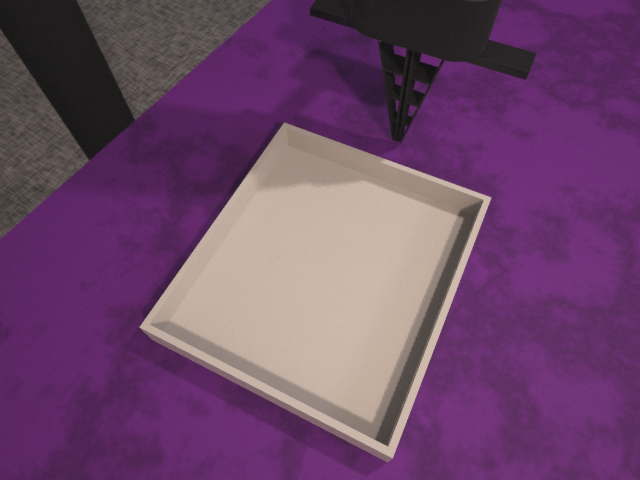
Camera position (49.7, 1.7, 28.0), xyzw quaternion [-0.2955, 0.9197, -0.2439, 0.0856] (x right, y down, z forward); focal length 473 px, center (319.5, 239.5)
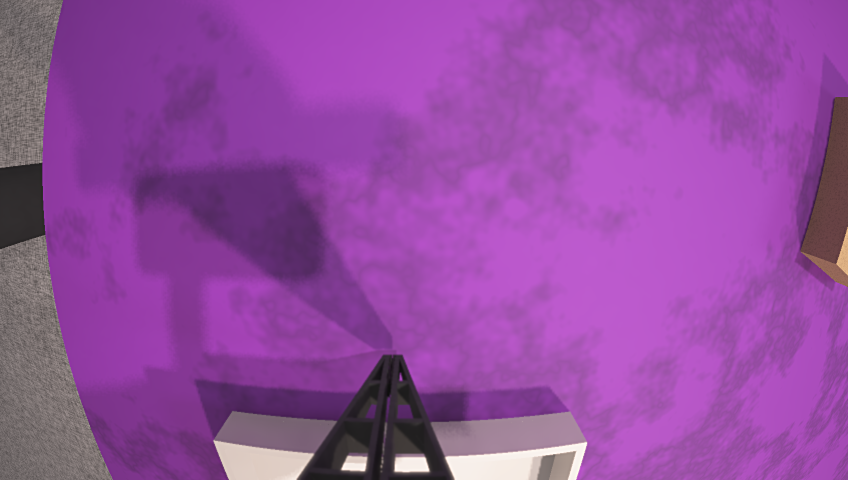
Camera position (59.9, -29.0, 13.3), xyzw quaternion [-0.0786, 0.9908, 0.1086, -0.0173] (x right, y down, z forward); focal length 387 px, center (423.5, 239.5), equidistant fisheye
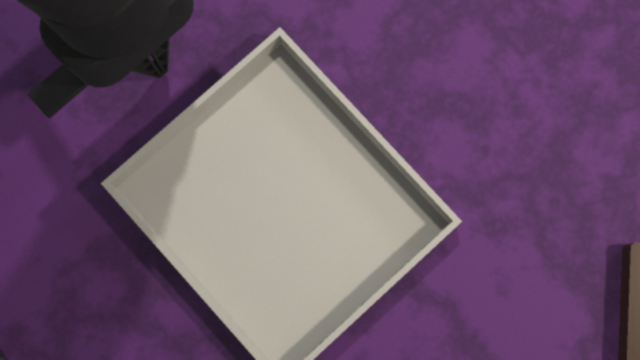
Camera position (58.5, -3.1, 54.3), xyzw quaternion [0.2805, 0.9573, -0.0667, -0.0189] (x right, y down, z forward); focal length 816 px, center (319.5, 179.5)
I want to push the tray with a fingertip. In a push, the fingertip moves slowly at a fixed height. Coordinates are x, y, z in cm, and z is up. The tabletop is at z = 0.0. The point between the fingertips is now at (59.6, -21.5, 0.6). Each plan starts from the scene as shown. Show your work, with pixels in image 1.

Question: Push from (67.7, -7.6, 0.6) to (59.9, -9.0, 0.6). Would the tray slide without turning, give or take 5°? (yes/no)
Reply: Center of mass: (327, 269)
Path: (194, 212) to (295, 255)
The line of the push goes through the center of mass.
That leaves almost no lever to turn it.
Answer: yes

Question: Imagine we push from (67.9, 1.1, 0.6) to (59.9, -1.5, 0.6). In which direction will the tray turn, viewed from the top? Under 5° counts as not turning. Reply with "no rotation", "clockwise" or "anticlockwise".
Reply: Center of mass: (327, 269)
Path: (94, 305) to (218, 346)
Looking along the push, its line passes 6.8 cm right of the center of mass.
Pushing on the right turns it counterclockwise.
Answer: anticlockwise

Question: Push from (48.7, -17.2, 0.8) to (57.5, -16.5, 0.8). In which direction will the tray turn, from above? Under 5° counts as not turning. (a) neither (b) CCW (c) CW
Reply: Center of mass: (327, 269)
Path: (508, 250) to (387, 194)
Looking along the push, its line passes 7.1 cm right of the center of mass.
Pushing on the right turns it counterclockwise.
Answer: b

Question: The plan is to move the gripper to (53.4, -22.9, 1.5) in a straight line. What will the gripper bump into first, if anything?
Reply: Path of the gripper's tip: (397, 138) to (484, 155)
Height above the table: 0.6 cm to 1.5 cm
Nothing is in the way.
Answer: Nothing

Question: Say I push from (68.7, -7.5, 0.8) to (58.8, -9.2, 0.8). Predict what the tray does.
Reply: Center of mass: (327, 269)
Path: (181, 204) to (310, 260)
The line of the push goes through the center of mass.
That leaves almost no lever to turn it.
Answer: It slides along with almost no turn.

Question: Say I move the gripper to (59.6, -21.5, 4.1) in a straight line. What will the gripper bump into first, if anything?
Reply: Path of the gripper's tip: (397, 138) to (404, 104)
Height above the table: 0.6 cm to 4.1 cm
Nothing is in the way.
Answer: Nothing
